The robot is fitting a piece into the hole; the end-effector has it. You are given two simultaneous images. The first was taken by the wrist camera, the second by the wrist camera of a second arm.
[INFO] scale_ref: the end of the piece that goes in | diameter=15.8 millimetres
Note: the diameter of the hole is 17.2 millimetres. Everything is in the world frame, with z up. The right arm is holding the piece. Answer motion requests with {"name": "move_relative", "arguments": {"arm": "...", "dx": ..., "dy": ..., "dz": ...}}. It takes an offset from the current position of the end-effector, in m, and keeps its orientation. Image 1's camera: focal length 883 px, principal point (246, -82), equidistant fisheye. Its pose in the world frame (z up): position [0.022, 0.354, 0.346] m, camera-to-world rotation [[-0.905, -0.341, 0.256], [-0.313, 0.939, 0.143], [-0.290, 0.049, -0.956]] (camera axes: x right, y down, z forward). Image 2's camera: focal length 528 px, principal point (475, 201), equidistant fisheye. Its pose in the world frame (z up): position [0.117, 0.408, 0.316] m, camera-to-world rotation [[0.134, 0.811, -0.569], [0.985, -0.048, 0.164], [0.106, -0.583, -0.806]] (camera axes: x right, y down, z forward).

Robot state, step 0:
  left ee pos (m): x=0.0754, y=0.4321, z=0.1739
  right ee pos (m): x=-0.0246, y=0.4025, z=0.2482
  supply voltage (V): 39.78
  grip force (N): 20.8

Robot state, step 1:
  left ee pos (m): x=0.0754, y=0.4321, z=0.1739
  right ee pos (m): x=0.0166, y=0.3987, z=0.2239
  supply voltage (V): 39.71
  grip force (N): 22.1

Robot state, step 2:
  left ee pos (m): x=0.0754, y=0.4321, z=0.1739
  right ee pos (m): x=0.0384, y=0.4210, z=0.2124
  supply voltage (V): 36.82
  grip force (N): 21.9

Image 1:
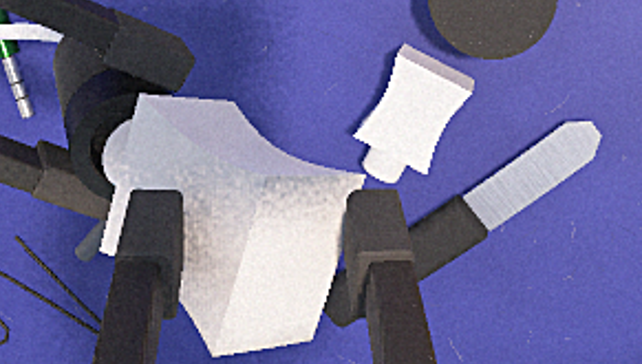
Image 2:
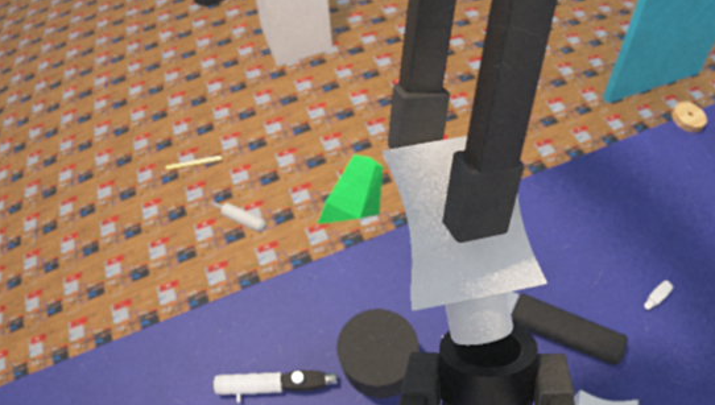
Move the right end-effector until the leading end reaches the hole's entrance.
{"name": "move_relative", "arguments": {"arm": "right", "dx": 0.0020, "dy": 0.0018, "dz": -0.0038}}

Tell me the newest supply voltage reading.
36.82 V

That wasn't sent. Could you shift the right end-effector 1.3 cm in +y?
{"name": "move_relative", "arguments": {"arm": "right", "dx": 0.0000, "dy": 0.0130, "dz": 0.0000}}

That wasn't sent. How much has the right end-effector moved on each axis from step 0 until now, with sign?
x=0.0630, y=0.0185, z=-0.0358
